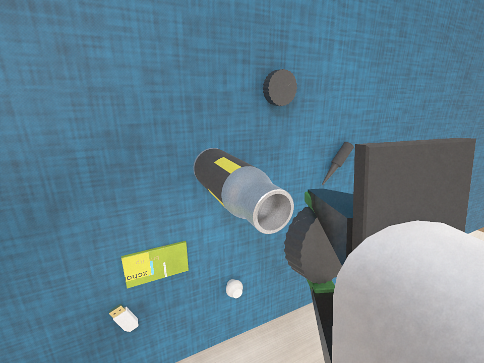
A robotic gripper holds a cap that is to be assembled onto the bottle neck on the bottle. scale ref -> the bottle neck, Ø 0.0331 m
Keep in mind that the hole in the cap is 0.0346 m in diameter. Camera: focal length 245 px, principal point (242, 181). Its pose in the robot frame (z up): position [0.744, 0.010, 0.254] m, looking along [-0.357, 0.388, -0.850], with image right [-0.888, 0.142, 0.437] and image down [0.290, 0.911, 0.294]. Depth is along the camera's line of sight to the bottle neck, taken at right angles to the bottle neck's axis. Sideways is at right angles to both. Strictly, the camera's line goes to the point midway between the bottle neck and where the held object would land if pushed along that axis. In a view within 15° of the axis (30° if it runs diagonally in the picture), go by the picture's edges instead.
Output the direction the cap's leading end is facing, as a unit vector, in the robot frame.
[0.10, 0.13, -0.99]
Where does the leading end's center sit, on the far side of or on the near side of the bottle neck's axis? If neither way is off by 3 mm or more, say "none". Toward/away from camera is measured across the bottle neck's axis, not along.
Near side
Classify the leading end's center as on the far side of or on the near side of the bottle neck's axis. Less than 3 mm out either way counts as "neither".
Near side
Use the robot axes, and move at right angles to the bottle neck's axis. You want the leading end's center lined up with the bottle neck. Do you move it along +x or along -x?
-x
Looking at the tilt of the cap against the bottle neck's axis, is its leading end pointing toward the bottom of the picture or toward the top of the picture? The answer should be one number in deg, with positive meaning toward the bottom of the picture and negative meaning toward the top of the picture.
9
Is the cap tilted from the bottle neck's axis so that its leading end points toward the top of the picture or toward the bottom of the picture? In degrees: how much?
Down, 9 degrees
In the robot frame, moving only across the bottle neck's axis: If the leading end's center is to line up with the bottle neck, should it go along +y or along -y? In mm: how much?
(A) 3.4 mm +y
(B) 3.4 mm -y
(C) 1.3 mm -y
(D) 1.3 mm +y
A
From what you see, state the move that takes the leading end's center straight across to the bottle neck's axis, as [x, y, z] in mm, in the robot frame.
[-2.1, 3.4, 0.0]
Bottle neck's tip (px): (274, 212)
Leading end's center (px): (312, 238)
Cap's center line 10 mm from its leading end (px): (327, 245)
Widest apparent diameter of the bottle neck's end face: 46 px
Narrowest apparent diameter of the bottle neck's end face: 35 px
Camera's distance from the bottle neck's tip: 17.0 cm
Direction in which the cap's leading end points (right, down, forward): [-0.50, -0.14, 0.86]
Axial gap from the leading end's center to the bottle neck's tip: 40.2 mm
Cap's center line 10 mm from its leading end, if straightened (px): (325, 248)
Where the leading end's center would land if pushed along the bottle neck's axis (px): (271, 209)
